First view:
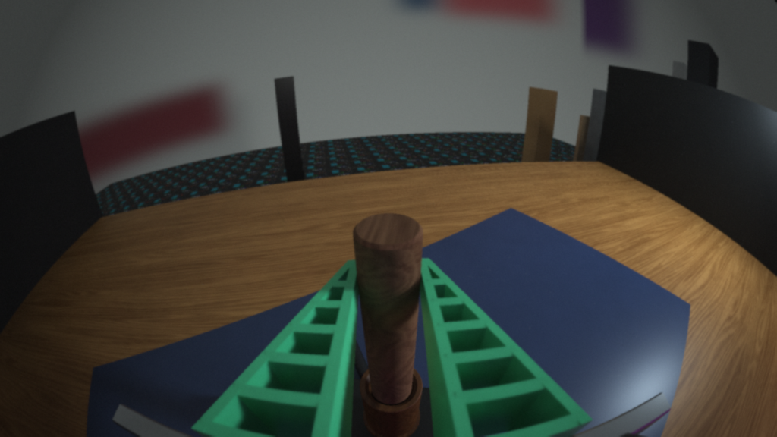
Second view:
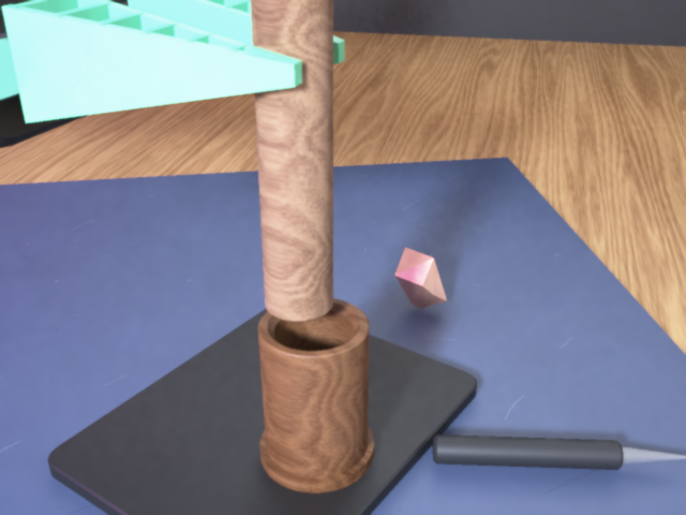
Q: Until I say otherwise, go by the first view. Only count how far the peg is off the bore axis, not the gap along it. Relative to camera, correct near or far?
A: Far

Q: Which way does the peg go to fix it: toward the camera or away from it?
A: Away from the camera, 5 mm.
